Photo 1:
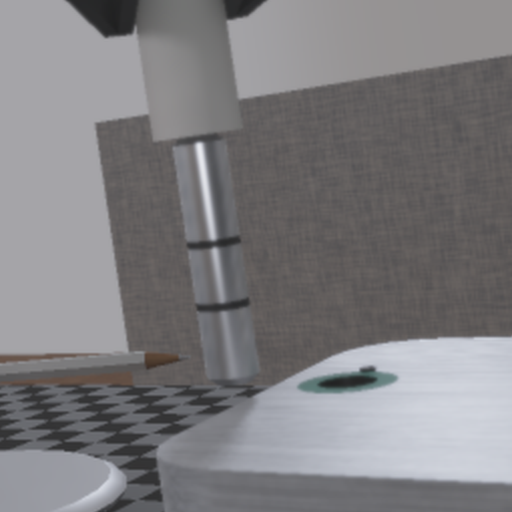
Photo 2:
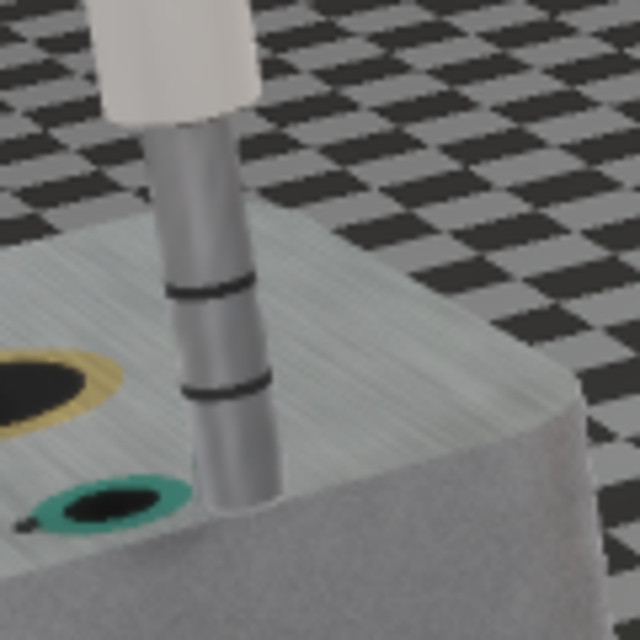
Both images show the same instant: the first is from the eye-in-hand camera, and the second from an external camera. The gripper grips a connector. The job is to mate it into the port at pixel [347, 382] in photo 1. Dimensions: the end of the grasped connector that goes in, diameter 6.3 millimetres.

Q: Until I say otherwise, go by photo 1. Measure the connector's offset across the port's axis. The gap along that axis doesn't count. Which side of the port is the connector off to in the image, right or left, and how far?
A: Left, 13.0 mm

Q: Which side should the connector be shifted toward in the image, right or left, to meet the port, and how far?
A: Right, 13.0 mm

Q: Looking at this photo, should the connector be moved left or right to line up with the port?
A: It should be moved right.
